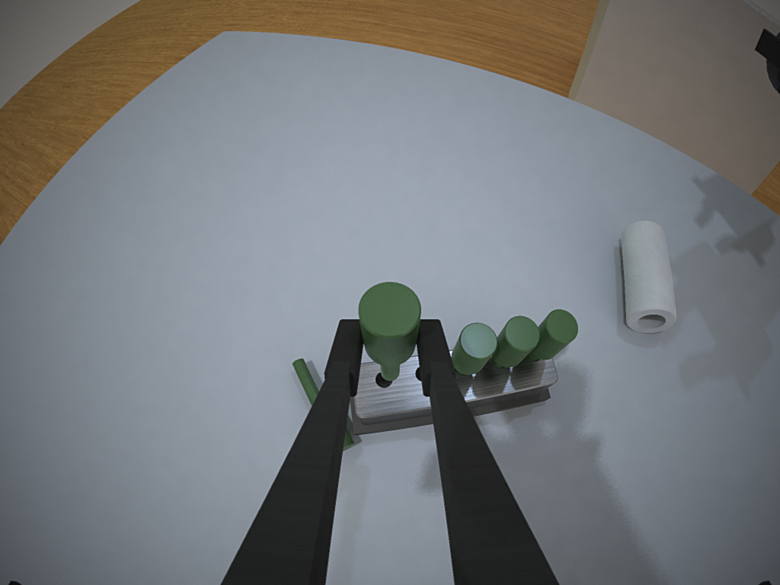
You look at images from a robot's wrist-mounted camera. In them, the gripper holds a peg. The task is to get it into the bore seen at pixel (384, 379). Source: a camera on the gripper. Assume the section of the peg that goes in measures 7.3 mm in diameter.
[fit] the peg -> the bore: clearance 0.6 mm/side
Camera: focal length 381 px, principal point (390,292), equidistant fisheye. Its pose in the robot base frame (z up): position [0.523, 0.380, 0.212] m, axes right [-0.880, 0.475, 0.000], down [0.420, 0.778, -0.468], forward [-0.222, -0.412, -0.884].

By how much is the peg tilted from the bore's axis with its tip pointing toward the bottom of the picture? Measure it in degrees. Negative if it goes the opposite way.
+1

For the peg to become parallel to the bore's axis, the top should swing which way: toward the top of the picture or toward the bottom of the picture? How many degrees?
1 degree down

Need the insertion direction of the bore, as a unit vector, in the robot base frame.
[0.00, 0.00, -1.00]

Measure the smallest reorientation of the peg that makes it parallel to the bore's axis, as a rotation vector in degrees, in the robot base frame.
[-1, 0, 0]

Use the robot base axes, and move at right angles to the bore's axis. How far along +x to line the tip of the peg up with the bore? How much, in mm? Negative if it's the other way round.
-0.6

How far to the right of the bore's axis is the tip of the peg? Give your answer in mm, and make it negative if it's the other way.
+3.0

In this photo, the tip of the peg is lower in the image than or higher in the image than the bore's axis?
Lower

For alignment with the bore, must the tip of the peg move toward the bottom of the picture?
No

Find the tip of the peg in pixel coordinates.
(390,371)

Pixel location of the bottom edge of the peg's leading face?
(390,380)

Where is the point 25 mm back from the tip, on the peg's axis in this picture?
(390,350)

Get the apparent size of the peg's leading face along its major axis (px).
19

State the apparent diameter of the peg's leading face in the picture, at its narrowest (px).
18

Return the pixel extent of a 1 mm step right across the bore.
2.1

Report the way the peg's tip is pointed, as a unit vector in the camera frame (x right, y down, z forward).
[0.00, 0.48, 0.88]

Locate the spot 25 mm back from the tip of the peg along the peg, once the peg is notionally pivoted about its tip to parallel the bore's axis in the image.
(390,350)

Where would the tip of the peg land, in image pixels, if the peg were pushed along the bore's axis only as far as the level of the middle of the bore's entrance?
(390,393)
